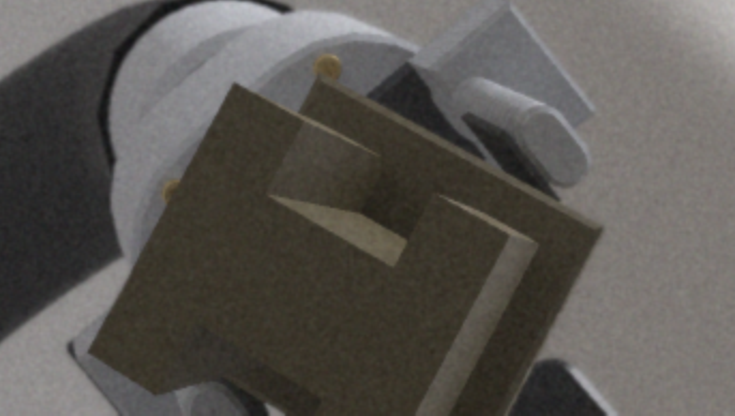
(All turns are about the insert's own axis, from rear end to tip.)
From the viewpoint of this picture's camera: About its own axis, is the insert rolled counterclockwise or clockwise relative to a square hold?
Counterclockwise
